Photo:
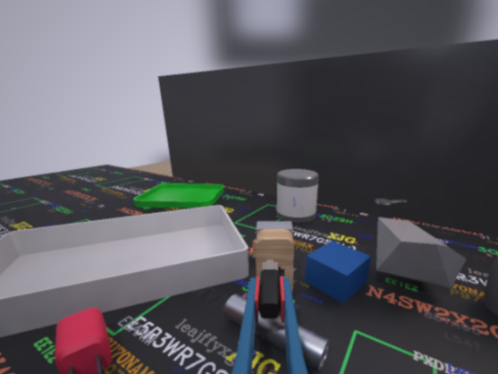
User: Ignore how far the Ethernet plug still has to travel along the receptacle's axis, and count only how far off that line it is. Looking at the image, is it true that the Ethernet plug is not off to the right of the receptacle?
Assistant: Yes
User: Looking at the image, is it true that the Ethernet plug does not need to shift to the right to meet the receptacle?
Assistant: No
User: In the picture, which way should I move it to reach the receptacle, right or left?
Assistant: right
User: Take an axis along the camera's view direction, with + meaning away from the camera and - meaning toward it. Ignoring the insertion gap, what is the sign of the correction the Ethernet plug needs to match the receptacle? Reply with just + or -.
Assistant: +
